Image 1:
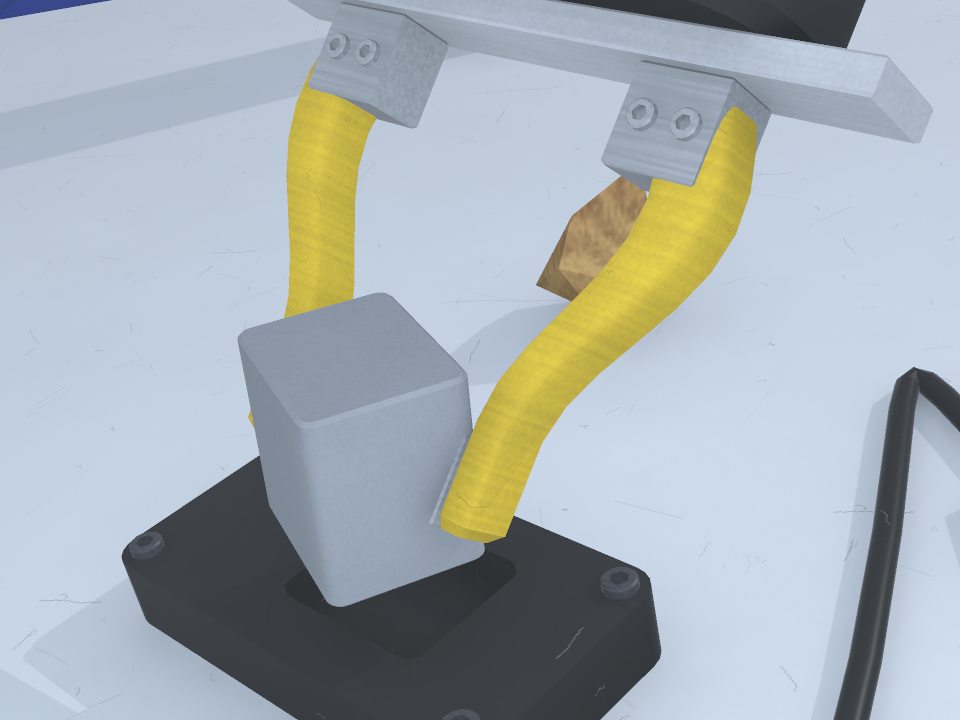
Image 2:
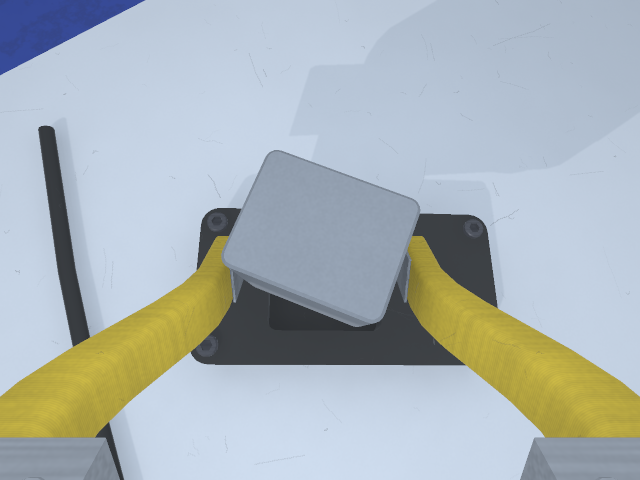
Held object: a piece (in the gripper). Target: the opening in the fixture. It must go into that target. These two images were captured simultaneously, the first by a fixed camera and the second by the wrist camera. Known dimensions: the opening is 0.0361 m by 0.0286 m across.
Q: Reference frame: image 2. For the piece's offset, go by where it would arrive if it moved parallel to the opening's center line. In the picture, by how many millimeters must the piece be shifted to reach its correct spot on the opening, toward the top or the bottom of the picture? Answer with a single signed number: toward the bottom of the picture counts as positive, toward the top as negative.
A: +3.9 mm
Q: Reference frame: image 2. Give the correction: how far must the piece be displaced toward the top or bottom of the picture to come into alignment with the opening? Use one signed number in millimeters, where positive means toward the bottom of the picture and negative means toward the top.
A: +3.9 mm
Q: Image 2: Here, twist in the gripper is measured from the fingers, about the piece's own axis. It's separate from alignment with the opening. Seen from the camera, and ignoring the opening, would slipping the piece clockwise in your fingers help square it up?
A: No
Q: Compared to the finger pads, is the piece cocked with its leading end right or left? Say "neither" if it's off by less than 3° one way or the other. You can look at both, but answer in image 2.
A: neither
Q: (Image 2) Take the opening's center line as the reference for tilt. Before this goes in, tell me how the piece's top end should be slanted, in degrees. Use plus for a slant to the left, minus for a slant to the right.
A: -4°
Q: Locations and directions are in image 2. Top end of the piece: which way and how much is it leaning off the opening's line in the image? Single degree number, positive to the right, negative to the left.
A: -4°
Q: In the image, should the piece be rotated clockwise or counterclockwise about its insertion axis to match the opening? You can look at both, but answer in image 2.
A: counterclockwise
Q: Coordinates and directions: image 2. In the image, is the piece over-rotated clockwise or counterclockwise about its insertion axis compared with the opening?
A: clockwise
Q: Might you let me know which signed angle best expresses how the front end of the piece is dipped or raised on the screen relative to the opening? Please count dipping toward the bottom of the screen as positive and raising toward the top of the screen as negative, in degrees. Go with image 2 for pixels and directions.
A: -4°
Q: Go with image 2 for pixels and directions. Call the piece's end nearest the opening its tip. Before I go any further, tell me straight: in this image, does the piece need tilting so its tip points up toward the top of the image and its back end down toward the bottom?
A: No
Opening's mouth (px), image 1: [399, 578]
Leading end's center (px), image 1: [373, 528]
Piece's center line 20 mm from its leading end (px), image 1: [359, 430]
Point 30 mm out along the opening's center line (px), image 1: [361, 441]
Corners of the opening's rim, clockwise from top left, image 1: [276, 589], [388, 505], [525, 567], [411, 664]
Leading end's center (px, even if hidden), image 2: [321, 261]
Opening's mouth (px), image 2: [325, 285]
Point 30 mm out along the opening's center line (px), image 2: [334, 262]
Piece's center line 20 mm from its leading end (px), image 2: [321, 246]
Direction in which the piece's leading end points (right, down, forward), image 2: [0.00, 0.23, 0.97]
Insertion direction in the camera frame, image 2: [-0.07, 0.30, 0.95]
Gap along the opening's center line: 15.0 mm
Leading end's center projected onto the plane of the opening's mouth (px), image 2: [318, 273]
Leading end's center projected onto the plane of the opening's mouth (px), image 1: [392, 595]
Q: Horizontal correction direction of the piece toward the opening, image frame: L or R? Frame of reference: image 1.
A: R
